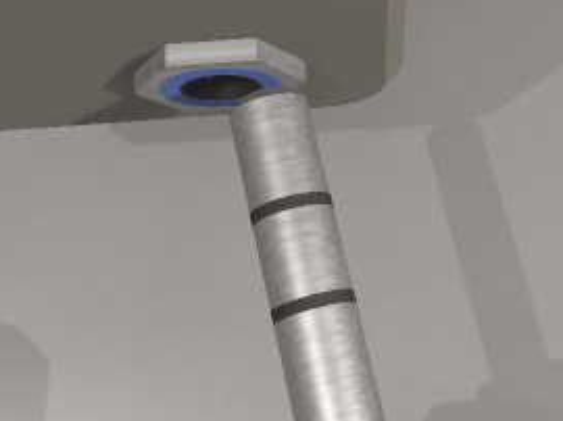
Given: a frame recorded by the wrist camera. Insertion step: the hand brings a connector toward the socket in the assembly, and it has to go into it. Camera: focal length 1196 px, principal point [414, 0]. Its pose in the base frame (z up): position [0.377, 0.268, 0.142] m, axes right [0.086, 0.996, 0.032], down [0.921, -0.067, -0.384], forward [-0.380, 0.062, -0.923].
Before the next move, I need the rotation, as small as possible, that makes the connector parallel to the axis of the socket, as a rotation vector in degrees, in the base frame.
[0, 0, -10]
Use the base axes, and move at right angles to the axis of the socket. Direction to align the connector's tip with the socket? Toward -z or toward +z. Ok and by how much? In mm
-z, 2 mm
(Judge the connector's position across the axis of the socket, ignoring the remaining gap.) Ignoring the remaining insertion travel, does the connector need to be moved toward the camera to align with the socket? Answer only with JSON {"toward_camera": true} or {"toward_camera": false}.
{"toward_camera": false}
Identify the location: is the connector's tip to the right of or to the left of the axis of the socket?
right
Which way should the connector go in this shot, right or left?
It should go left.
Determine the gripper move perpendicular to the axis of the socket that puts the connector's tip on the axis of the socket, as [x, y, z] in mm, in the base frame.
[0.0, -3.7, -1.8]
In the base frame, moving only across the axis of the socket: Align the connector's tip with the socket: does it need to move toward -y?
yes
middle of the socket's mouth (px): [220, 87]
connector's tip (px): [265, 97]
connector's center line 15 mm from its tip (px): [307, 281]
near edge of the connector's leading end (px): [265, 88]
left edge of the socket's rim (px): [179, 89]
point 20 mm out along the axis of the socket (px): [226, 340]
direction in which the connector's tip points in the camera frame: [-0.26, -0.90, 0.36]
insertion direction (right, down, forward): [-0.09, -0.92, 0.38]
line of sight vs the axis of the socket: 71°
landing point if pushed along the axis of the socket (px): [264, 77]
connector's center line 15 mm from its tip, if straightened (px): [273, 287]
